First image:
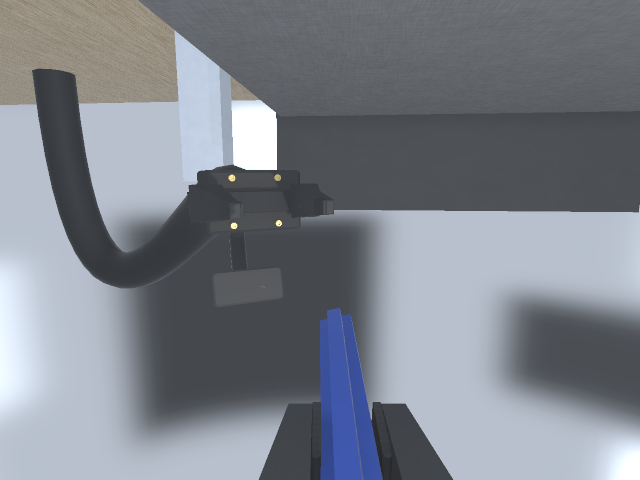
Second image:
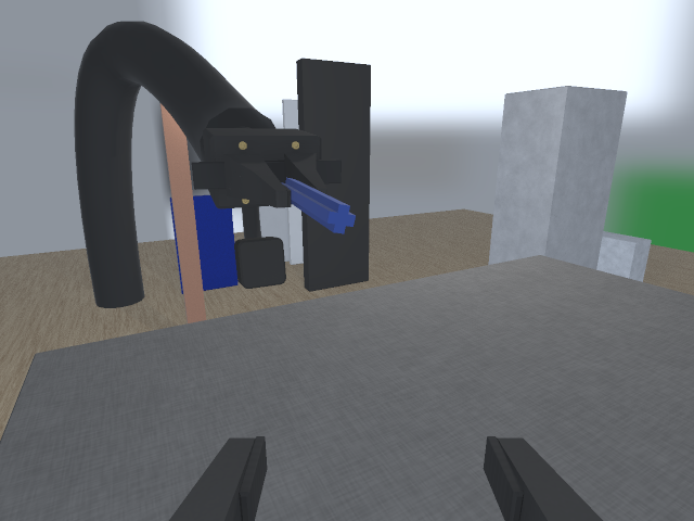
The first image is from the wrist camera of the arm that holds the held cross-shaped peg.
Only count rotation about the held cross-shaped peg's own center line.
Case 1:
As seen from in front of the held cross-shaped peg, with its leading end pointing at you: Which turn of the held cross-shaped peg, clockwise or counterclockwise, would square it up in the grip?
counterclockwise
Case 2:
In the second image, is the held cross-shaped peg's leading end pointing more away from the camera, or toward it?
toward
